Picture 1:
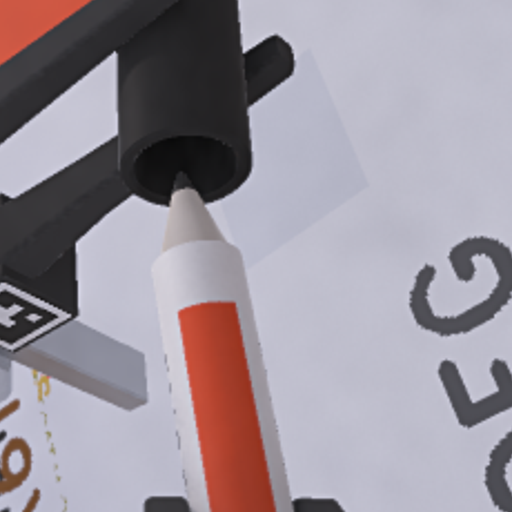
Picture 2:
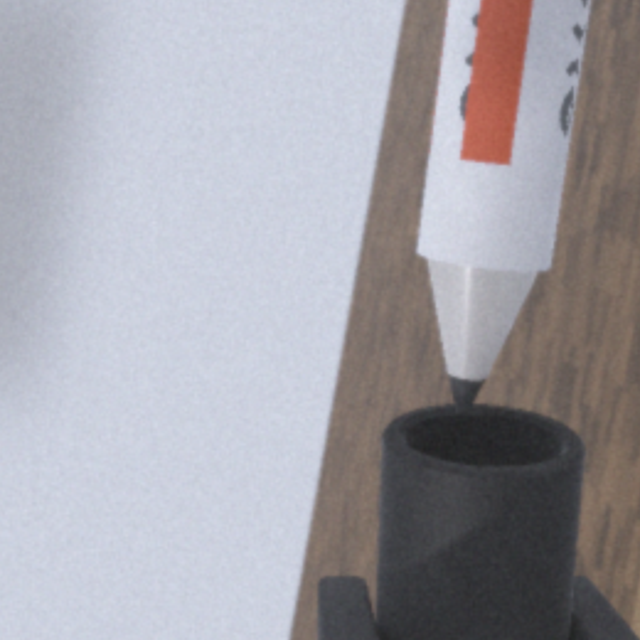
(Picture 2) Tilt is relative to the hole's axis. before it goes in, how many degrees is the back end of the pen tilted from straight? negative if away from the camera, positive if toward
-4°

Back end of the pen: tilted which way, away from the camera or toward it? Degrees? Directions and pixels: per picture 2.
Away from the camera, 4°

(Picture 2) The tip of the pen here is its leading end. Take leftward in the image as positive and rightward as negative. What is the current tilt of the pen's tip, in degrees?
4°

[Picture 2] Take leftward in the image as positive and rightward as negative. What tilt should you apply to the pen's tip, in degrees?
-4°

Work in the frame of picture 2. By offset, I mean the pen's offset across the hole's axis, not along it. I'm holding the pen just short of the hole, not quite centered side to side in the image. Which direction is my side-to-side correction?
Rightward.

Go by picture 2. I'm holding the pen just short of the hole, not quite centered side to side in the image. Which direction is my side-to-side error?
Leftward.
